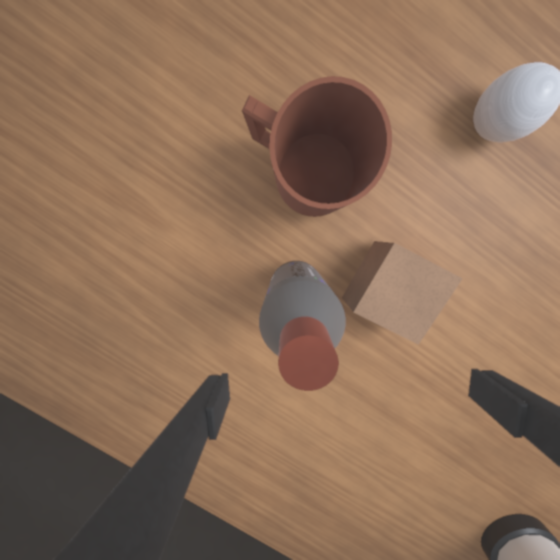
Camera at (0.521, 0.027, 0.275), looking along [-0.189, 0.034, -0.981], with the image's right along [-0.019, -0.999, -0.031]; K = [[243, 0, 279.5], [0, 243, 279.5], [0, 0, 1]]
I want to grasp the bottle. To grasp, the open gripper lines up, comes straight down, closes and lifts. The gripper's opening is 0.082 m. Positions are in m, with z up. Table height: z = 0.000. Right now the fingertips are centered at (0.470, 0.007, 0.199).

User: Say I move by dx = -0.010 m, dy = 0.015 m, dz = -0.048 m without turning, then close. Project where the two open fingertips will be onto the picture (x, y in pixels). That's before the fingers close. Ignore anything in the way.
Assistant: (224, 349) and (373, 346)

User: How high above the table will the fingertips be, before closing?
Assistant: 0.151 m

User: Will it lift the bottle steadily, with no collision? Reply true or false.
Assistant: true
